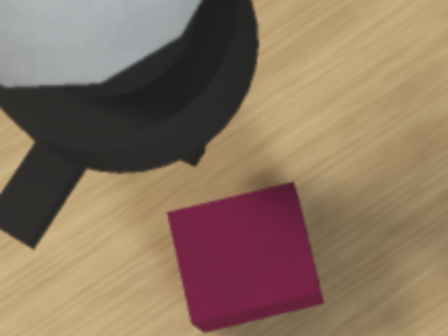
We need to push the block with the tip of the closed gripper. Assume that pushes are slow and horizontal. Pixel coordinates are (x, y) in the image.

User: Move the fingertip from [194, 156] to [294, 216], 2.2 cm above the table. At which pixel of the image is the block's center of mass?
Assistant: [247, 259]

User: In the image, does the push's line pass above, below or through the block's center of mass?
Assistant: Above it

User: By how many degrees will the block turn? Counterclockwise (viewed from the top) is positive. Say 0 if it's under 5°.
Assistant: -27
